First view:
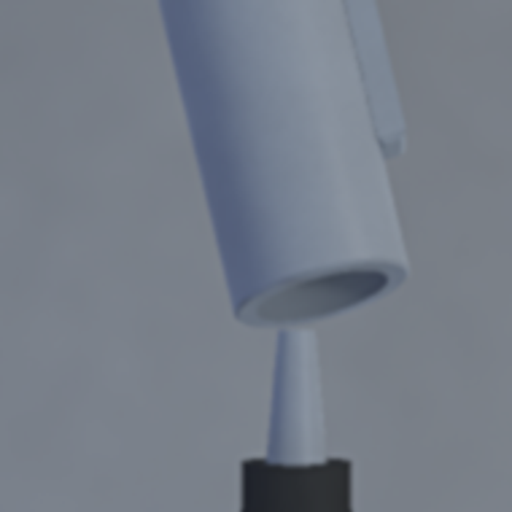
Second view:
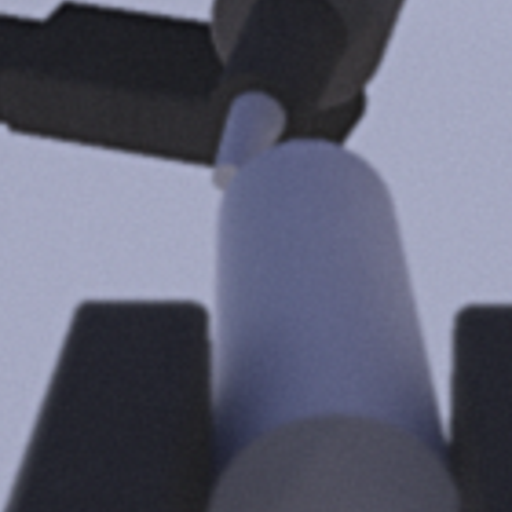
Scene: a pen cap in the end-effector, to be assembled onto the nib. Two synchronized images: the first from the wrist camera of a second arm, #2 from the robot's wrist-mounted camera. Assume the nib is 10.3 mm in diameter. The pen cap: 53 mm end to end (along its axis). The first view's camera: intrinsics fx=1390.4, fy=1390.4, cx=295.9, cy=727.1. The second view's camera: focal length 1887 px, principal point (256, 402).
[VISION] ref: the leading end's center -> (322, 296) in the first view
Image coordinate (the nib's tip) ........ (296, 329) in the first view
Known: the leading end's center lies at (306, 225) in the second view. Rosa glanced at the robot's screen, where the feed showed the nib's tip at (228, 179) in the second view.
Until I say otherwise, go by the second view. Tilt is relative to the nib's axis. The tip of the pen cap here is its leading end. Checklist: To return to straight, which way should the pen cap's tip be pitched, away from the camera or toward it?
The tip should be pitched 18° toward the camera.

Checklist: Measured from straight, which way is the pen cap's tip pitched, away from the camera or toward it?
The tip is pitched 18° away from the camera.

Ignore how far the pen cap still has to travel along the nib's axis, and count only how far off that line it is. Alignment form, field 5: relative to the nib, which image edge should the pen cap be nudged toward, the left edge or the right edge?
Left edge
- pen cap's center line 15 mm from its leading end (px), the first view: (281, 126)
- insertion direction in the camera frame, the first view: [0.00, 0.96, 0.28]
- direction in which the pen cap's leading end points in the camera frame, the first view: [0.24, 0.97, 0.02]
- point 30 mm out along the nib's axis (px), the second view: (131, 392)
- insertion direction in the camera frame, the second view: [0.24, -0.63, 0.74]
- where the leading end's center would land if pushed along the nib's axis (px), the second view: (313, 208)
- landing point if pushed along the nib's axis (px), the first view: (322, 329)
